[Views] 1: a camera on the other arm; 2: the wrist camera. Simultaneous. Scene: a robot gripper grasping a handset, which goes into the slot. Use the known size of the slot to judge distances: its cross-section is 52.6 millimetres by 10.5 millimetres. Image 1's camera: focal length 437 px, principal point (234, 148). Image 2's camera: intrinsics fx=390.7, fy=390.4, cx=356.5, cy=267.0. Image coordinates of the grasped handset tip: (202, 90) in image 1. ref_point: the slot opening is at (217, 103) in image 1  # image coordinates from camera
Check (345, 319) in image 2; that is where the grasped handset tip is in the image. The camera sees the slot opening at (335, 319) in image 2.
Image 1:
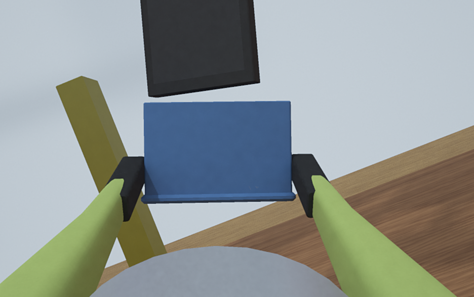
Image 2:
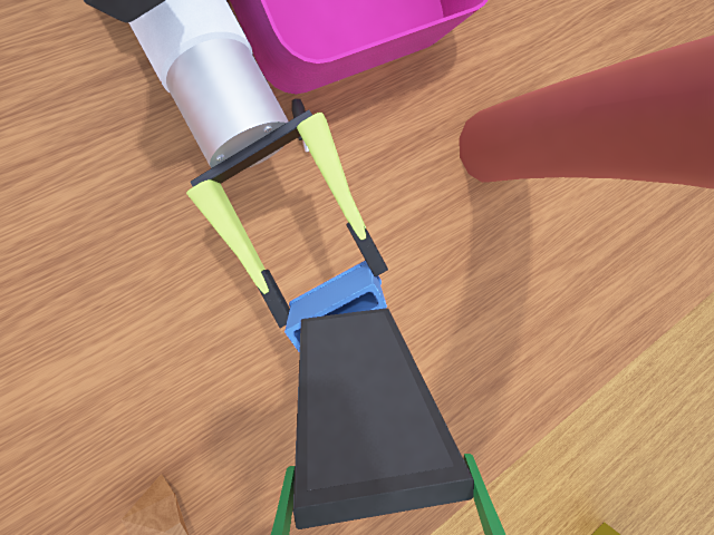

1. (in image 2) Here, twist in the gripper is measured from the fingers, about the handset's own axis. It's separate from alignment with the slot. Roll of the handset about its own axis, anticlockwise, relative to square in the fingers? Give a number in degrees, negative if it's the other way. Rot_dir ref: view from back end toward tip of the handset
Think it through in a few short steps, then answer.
Across its tip, its midline runs from (301, 325) to (389, 313)
Square in the fingers, that would run from (301, 324) to (389, 313)
So it's rolled about 0°
So: 0
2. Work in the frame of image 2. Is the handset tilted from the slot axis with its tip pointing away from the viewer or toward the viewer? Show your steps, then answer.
If it were straight, the handset would be seen about 27° from end-on
It's seen about 25° from end-on
Its back end leans 27 - 25 = 2° toward the viewer, so its tip points away from the viewer
So: Away
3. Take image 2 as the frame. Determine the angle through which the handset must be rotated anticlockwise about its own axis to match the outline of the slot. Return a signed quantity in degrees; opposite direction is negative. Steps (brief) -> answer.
Across its tip, its midline runs from (301, 325) to (389, 313)
Matched to the slot, that would run from (307, 340) to (384, 297)
So it's rolled about 24° clockwise
So: +24
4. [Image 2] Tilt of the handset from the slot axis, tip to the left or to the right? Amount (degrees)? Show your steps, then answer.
Tip at (345, 319)
50 mm back along its center line: (356, 366)
If it were straight, that would be at (349, 370)
The difference has a component of 6.8 px to the right
At about 2.26 px/mm, that's 6.8 / 2.26 = 3.0 mm
Its back end leans asin(3.0 / 50) = 3° that way, so its tip points to the left
So: Left, 3 degrees
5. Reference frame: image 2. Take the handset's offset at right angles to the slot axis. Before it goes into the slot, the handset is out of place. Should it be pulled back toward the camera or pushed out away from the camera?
Pushed out
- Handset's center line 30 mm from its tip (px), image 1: (196, 19)
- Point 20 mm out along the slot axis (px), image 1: (216, 56)
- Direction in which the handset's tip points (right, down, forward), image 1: [0.08, 1.00, 0.00]
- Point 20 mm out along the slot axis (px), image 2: (335, 336)
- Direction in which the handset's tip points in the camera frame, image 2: [-0.12, -0.29, 0.95]
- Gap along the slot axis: 5.8 mm
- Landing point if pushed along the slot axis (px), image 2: (345, 314)
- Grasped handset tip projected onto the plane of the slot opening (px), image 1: (202, 103)
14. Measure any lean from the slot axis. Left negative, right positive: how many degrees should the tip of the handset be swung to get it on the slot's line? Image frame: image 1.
-4°
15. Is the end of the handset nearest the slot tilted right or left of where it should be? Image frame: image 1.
right
